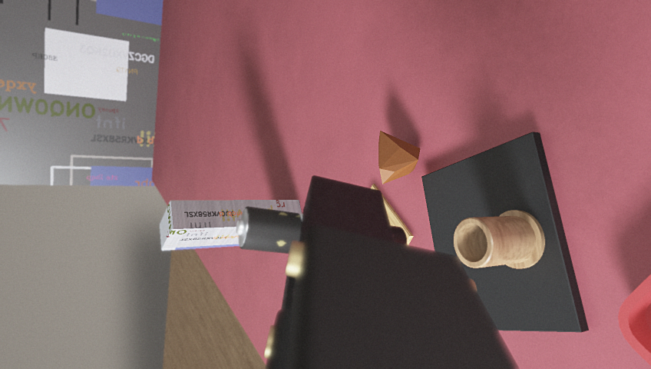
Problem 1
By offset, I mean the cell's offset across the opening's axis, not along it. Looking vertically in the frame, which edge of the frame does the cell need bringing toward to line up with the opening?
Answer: The bottom edge
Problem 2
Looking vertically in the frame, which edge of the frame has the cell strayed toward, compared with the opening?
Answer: The top edge
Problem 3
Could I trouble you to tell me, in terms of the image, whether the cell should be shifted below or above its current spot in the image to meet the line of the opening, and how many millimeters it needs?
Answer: Below, 0.8 mm
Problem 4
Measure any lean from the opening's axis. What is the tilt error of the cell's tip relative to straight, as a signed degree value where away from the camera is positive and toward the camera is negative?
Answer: -8°
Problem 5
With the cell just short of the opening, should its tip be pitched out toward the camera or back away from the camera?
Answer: Back away from the camera
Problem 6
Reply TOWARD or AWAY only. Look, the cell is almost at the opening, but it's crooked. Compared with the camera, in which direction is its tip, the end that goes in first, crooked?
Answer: TOWARD
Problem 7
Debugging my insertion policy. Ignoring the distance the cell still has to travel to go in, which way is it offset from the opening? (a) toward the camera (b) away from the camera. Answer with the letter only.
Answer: a
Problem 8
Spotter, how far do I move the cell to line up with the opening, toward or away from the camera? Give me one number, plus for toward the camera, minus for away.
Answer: -3.0 mm
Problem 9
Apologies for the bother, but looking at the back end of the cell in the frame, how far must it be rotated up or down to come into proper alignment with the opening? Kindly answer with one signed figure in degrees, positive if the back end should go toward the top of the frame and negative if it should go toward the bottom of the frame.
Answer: -9°
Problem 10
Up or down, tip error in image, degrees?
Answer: Down 9°
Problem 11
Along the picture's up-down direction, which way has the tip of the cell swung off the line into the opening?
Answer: Downward
